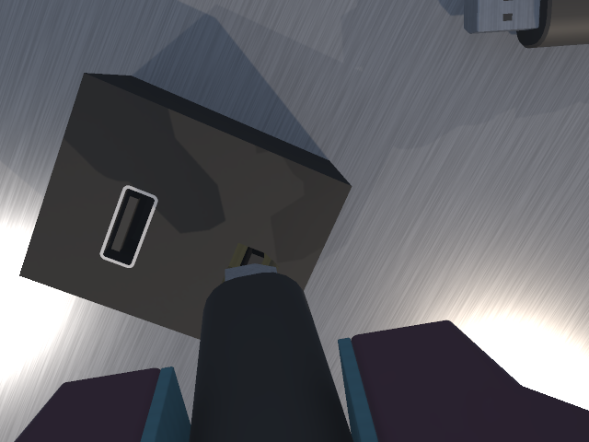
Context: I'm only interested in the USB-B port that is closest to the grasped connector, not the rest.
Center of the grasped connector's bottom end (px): (254, 288)
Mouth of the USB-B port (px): (250, 274)
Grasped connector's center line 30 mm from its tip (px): (269, 417)
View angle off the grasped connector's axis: 24°
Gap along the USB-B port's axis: 10 mm
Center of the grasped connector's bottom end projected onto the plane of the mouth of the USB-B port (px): (255, 264)
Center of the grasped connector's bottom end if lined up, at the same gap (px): (249, 298)
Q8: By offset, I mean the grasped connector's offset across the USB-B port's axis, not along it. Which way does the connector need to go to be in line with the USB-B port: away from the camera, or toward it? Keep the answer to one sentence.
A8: It needs to go away from the camera.
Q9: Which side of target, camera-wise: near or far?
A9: Near.
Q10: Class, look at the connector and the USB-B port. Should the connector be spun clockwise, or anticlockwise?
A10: clockwise
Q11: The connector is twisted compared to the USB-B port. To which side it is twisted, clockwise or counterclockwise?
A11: Counterclockwise
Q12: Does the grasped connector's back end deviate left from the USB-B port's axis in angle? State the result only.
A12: No
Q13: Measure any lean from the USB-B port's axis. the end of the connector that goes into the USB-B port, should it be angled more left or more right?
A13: right
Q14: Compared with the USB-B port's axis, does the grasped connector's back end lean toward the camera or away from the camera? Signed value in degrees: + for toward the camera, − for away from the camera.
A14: -1
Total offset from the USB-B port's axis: 2 mm
